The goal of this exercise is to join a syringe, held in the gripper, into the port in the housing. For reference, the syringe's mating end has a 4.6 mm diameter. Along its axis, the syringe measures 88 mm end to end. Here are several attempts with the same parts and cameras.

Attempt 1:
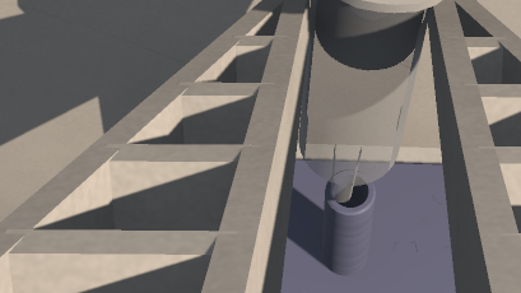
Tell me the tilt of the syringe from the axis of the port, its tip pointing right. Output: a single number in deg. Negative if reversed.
-2.3
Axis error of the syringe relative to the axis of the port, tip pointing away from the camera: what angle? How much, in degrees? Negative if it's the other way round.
-0.6
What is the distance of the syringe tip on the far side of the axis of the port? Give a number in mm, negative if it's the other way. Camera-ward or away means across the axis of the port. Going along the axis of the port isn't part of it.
-1.6

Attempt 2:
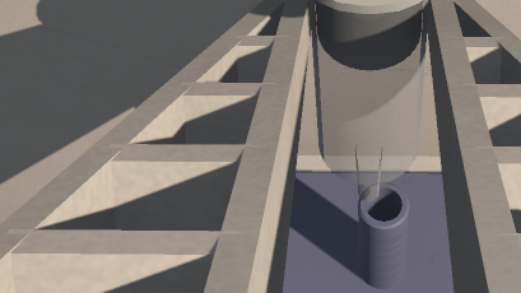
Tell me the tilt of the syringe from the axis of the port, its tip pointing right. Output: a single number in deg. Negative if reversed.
0.0
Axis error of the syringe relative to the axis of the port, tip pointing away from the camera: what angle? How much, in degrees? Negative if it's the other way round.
0.0
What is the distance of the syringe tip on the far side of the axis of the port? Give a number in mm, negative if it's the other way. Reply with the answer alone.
+1.3

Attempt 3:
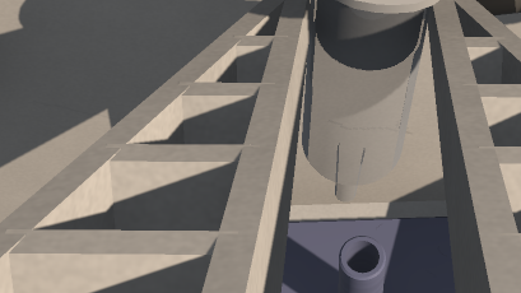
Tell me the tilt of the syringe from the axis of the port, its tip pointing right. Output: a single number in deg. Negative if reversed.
-3.1
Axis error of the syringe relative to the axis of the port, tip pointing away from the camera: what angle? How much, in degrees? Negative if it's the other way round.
-0.2
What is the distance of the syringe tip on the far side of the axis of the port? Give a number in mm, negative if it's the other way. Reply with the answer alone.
+0.7

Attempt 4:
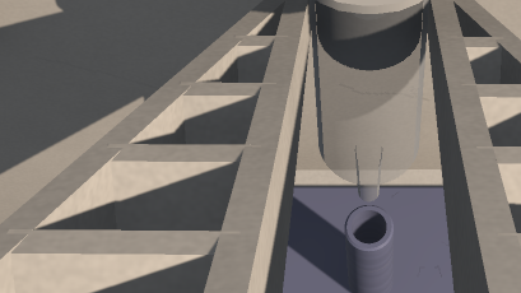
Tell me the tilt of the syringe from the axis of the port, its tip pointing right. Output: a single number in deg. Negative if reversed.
-1.0
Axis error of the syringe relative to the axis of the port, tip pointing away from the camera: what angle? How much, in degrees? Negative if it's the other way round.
-2.1
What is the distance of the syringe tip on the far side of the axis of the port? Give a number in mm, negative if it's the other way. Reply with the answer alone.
+1.2

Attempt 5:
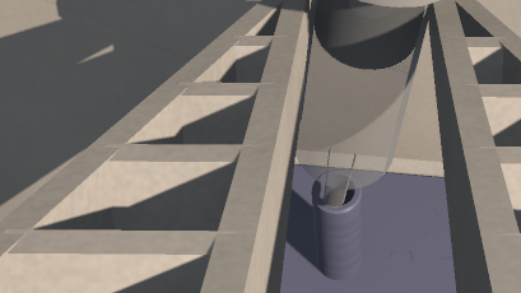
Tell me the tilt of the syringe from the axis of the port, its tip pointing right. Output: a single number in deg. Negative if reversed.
-6.9
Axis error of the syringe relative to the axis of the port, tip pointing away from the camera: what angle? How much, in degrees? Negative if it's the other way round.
+1.5
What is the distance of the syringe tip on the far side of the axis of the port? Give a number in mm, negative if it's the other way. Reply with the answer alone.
-3.4

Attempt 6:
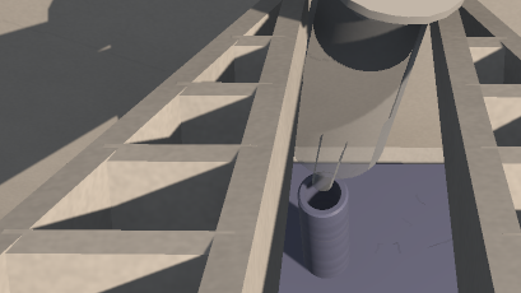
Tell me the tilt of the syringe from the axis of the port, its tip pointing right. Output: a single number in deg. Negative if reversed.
-9.0
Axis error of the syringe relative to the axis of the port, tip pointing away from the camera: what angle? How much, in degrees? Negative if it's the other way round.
+2.8
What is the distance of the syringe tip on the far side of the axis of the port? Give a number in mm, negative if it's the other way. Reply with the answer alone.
+1.4

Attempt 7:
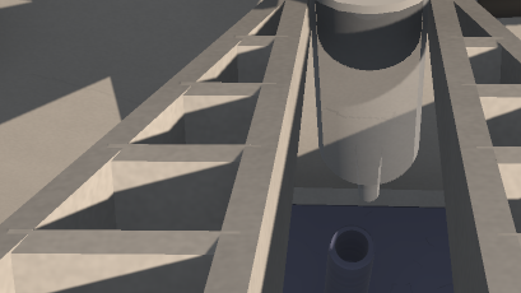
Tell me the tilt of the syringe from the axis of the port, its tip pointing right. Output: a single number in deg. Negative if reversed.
+4.1
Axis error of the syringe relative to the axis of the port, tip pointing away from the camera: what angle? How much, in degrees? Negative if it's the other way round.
-1.5
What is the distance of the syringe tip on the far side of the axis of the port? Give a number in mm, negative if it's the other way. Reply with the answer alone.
+0.2

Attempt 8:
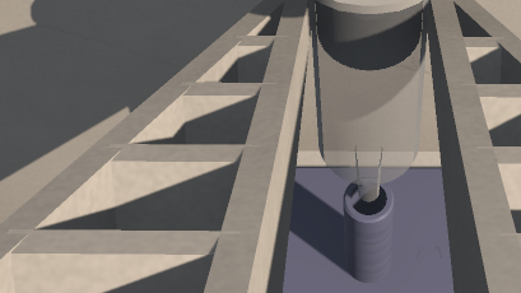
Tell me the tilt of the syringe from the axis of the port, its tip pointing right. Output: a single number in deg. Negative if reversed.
0.0
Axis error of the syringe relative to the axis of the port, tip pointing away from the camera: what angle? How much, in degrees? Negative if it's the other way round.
0.0
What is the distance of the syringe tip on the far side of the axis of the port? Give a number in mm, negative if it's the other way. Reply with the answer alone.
0.0
